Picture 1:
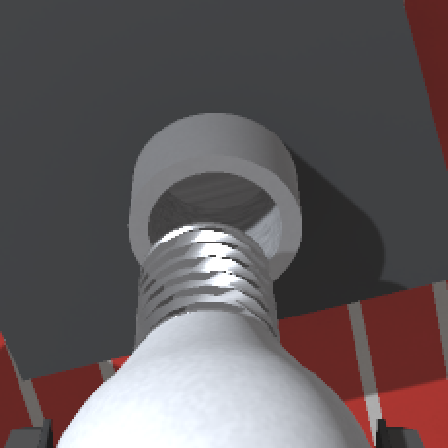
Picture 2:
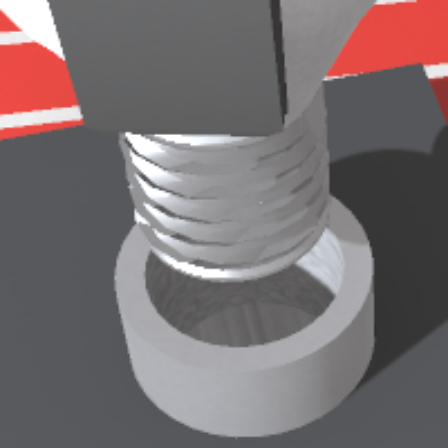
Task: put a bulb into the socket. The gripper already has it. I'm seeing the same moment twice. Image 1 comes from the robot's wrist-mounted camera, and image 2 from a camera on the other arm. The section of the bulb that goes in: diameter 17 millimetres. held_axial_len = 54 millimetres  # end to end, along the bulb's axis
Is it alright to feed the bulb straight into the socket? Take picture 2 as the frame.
No. Shift the bulb 1 mm away from the viewer. Then slide it straight in.
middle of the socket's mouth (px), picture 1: (215, 229)
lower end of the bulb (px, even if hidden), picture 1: (204, 274)
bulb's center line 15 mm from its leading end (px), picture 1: (208, 359)
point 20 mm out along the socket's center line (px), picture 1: (215, 335)
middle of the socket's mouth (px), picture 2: (245, 267)
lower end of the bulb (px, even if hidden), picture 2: (236, 213)
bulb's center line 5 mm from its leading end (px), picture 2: (230, 173)
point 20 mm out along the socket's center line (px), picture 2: (226, 115)
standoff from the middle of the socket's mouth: 9 mm
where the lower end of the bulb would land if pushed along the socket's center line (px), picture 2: (244, 278)
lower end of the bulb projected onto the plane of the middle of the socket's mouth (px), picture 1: (205, 229)
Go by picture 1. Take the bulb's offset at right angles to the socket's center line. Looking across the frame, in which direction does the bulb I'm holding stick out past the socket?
To the left.
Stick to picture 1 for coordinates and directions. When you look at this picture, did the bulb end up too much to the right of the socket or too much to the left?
left
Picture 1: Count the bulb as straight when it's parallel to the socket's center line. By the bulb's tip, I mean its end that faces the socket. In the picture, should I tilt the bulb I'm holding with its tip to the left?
No
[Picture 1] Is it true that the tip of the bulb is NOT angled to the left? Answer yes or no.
no
